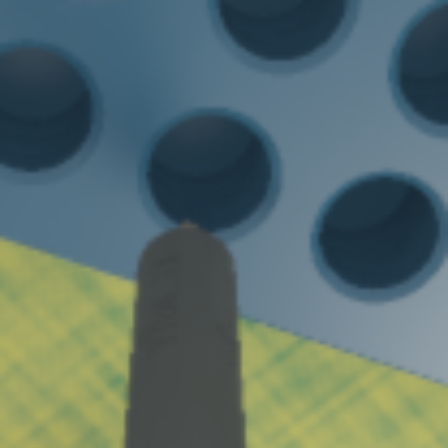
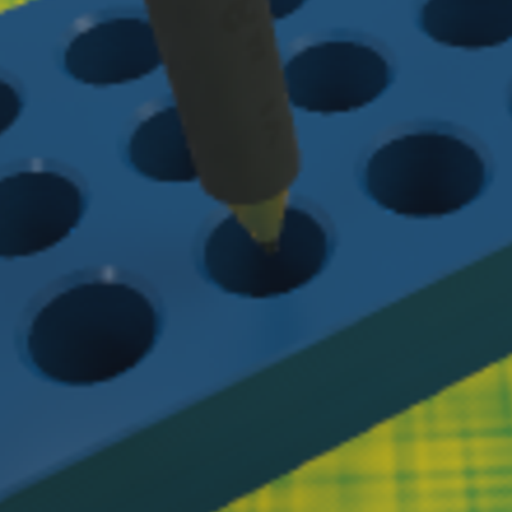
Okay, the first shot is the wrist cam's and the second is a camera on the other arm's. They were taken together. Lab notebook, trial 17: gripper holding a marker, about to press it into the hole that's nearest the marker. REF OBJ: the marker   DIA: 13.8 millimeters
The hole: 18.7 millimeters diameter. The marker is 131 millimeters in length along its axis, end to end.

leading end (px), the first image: (186, 226)
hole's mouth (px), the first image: (210, 178)
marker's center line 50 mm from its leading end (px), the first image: (185, 381)
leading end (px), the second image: (271, 250)
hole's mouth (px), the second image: (264, 242)
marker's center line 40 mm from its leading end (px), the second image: (216, 36)
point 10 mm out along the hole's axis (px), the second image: (255, 195)
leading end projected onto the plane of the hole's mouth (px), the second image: (275, 274)
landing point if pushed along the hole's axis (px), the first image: (184, 213)
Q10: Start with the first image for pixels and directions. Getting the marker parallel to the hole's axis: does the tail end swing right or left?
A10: right
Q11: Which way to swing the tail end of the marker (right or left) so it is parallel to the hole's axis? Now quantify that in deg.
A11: right, 3 degrees
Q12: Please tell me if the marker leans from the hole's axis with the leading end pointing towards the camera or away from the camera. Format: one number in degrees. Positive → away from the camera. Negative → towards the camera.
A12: 1
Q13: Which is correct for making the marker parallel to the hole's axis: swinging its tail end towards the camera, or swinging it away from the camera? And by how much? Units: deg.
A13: away, 1 degree
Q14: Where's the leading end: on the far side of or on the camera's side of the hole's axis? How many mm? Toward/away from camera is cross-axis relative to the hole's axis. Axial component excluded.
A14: far side, 4.7 mm
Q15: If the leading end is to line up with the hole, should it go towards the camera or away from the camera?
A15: towards
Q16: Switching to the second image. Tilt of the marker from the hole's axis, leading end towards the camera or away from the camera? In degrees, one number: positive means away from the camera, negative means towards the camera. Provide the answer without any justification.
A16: 2
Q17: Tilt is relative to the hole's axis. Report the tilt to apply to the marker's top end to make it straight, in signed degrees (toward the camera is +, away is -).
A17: -2°
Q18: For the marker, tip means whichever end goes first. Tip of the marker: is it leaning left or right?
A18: Right.
